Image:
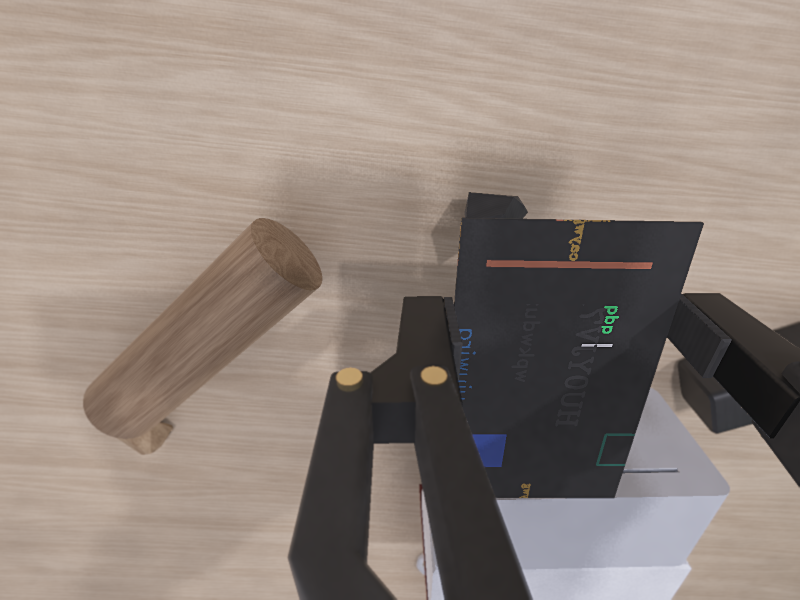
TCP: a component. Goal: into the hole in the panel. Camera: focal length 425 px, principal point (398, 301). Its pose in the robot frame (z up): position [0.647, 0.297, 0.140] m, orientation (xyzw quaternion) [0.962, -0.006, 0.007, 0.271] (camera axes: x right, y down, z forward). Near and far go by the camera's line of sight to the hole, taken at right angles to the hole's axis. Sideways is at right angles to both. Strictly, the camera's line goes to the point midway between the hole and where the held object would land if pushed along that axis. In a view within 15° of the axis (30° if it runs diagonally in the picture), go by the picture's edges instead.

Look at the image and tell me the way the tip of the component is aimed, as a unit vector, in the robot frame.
[-0.03, -0.99, 0.12]
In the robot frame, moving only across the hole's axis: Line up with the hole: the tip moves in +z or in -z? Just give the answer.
-z
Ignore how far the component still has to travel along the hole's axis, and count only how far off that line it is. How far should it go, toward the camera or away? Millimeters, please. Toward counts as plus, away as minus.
-21 mm
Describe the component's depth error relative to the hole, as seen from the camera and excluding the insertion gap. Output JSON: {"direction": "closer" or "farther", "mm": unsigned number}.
{"direction": "closer", "mm": 21}
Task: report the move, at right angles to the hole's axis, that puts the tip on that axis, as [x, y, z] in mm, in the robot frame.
[25.3, 0.0, -9.2]
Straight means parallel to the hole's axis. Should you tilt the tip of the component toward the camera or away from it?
away
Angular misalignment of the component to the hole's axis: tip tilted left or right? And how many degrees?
right, 2 deg
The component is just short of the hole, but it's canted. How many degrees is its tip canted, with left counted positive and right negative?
-2°
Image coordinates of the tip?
(526, 497)
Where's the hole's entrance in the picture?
(595, 471)
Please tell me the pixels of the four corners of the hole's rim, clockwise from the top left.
(515, 471), (673, 468), (676, 471), (516, 474)
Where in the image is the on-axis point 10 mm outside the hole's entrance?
(602, 451)
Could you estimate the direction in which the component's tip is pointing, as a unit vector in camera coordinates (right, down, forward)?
[-0.02, 0.91, 0.42]
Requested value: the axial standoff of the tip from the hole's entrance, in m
0.001 m
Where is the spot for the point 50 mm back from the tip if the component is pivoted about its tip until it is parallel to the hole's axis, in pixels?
(556, 372)
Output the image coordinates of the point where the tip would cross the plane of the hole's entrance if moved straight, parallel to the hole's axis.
(525, 499)
